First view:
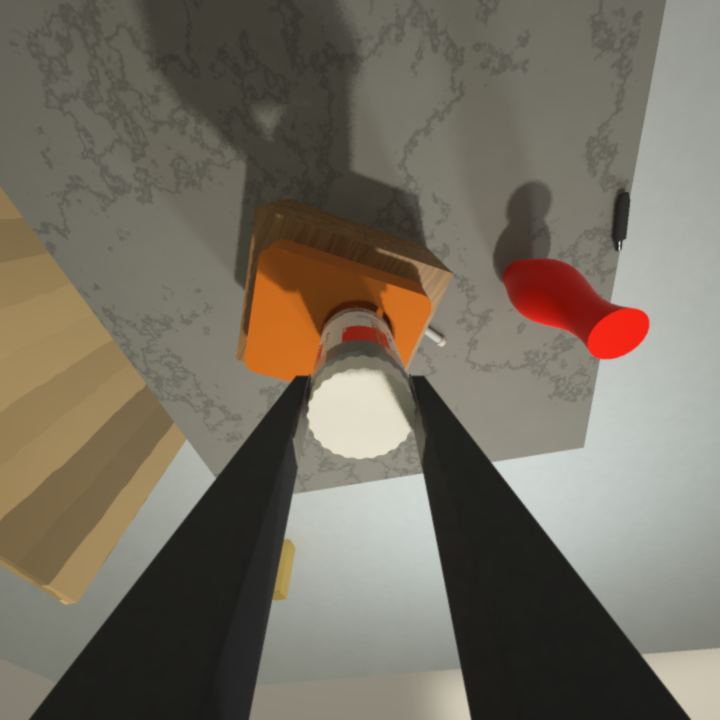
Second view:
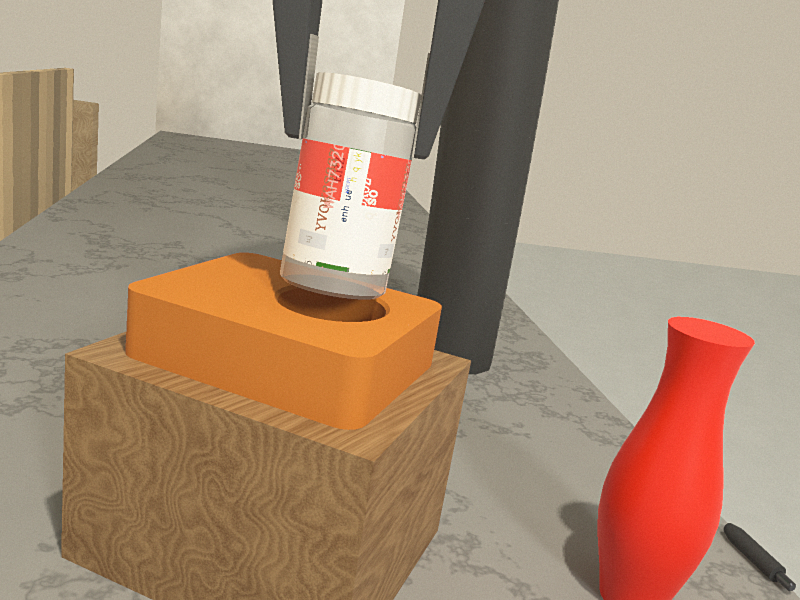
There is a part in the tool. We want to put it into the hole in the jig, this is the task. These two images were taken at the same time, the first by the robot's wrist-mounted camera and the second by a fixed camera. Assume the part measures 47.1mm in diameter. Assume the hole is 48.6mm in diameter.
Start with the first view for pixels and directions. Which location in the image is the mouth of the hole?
(357, 335)
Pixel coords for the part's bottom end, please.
(356, 341)
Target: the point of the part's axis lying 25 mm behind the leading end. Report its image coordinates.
(357, 356)
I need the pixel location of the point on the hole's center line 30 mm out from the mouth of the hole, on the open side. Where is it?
(357, 356)
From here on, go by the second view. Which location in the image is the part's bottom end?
(332, 286)
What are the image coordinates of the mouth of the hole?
(332, 301)
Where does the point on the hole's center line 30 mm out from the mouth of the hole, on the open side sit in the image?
(341, 236)
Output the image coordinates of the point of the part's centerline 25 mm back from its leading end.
(342, 230)
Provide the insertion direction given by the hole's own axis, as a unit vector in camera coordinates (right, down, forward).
[-0.15, 0.94, 0.29]
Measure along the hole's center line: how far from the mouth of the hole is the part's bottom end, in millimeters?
7.3 mm
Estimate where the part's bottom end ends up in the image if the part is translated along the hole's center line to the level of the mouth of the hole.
(330, 301)
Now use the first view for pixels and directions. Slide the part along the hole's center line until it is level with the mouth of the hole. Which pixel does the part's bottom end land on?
(356, 336)
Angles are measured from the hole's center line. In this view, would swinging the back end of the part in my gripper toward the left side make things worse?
No
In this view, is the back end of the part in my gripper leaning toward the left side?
No
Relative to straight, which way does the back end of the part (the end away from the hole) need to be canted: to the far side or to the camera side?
Far side
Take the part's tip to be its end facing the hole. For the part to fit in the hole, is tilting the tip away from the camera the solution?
No
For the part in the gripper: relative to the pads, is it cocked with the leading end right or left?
Left
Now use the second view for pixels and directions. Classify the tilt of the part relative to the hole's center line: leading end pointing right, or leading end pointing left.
Left
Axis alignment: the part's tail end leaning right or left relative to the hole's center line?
Right
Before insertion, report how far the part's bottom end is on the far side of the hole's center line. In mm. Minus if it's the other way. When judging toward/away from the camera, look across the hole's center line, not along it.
-1.0
